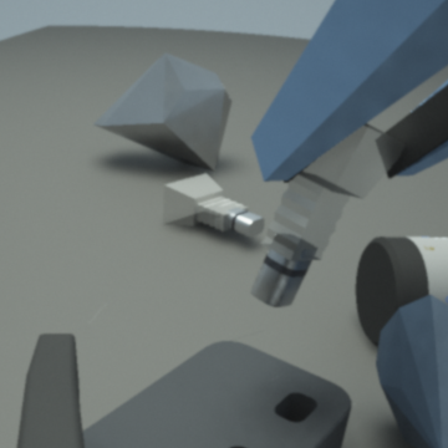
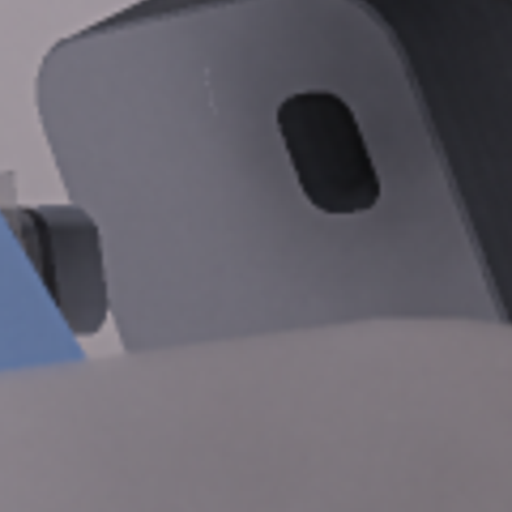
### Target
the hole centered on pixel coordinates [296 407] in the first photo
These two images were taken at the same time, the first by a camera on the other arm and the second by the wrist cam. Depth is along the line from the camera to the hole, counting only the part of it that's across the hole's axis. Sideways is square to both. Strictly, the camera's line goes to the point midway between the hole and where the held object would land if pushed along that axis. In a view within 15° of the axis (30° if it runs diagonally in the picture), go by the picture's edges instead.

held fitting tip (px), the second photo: x=66, y=271
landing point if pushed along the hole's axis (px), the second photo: x=232, y=168
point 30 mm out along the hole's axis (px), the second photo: x=159, y=261

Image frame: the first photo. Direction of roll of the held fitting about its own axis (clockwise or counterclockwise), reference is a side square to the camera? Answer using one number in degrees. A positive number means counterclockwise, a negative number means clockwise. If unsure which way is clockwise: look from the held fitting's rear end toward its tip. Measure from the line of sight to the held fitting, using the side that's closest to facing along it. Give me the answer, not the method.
-23

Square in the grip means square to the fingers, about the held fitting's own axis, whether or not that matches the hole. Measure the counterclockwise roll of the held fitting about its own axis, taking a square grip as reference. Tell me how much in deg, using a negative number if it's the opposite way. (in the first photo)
+25
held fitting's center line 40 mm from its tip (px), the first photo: x=335, y=156

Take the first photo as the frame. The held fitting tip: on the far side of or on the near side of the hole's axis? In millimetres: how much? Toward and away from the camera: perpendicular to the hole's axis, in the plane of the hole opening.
far side, 5.2 mm

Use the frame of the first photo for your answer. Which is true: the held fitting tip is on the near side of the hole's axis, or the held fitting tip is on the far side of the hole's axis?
far side

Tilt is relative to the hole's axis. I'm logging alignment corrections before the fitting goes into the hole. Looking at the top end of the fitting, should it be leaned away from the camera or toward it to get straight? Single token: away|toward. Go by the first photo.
toward

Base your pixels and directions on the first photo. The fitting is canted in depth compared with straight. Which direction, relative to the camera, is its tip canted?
Toward the camera

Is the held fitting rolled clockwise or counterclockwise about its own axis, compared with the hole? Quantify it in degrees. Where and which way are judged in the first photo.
clockwise, 2°
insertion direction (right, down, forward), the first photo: [-0.04, 0.86, 0.51]
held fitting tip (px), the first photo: x=270, y=298
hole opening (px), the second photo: x=327, y=152

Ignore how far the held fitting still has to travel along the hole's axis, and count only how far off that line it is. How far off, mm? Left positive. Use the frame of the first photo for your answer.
11.1 mm

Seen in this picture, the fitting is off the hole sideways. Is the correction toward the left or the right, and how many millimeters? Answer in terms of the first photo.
Toward the right, 11.1 mm

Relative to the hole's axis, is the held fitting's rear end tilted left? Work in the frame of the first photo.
no

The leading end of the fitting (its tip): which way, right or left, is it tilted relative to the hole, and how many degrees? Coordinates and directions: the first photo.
Left, 17°
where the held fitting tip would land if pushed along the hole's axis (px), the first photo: x=258, y=389
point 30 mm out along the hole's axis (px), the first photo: x=312, y=312
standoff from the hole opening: 29.5 mm

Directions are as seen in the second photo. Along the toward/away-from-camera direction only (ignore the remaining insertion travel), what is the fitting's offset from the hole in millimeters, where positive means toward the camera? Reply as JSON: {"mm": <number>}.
{"mm": -11.7}

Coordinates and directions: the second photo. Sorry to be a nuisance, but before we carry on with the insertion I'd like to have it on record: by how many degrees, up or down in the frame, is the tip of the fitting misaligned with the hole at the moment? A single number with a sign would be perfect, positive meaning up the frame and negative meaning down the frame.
-14°

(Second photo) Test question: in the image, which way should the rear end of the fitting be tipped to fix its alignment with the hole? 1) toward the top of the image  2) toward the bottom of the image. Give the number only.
2
